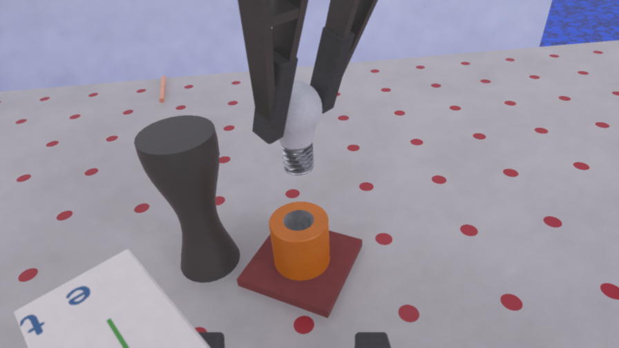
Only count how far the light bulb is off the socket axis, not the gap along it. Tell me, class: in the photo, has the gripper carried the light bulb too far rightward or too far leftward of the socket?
It has carried it too far rightward.
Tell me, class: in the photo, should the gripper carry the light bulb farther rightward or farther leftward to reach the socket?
It should carry it farther leftward.
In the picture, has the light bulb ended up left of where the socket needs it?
No
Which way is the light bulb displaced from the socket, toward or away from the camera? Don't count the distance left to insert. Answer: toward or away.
away
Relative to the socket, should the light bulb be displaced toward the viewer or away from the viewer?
Toward the viewer
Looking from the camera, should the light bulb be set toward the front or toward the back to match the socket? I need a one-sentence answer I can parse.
It should be set toward the front.
